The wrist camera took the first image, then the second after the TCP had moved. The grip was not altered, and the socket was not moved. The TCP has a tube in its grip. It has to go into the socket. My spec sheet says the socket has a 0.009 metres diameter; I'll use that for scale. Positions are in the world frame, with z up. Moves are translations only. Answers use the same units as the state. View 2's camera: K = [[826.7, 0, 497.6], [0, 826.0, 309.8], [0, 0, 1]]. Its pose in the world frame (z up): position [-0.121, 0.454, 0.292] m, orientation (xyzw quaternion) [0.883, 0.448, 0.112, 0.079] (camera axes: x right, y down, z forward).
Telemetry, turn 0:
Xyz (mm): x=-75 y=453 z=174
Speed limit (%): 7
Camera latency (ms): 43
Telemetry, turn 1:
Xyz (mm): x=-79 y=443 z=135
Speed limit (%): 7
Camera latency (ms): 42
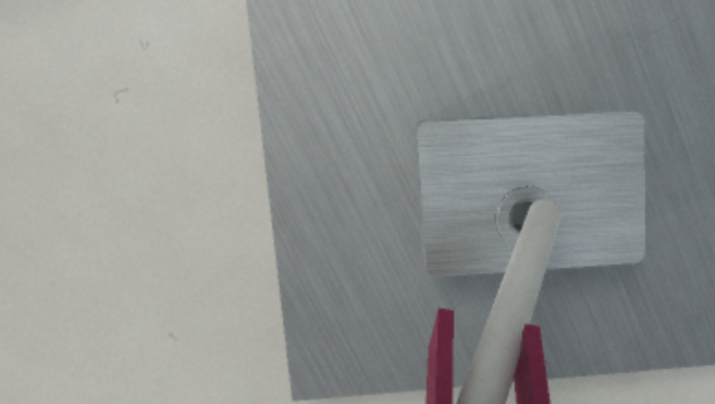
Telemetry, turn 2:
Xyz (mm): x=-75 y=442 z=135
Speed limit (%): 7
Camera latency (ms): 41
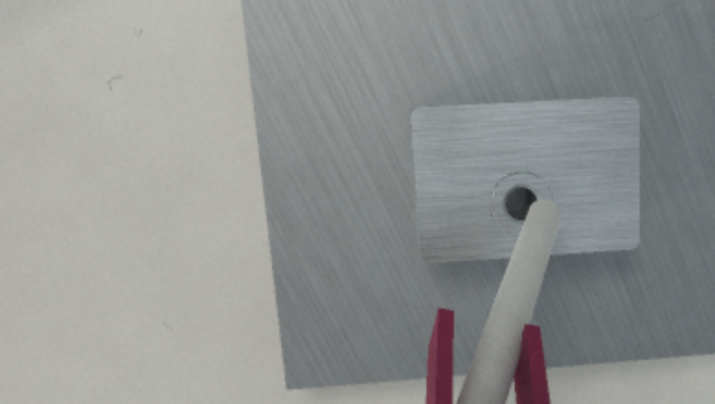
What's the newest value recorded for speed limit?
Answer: 7%
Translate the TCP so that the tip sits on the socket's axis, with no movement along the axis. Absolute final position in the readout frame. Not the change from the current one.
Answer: x=-78 y=440 z=135
